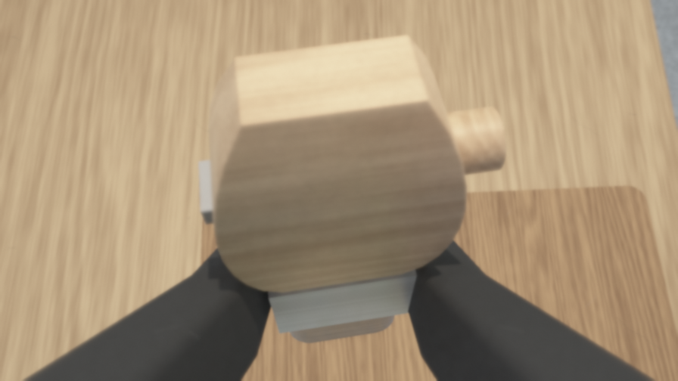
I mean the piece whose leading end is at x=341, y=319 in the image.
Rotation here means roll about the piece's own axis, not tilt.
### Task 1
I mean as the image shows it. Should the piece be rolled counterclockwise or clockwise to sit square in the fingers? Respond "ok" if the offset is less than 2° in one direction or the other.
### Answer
clockwise
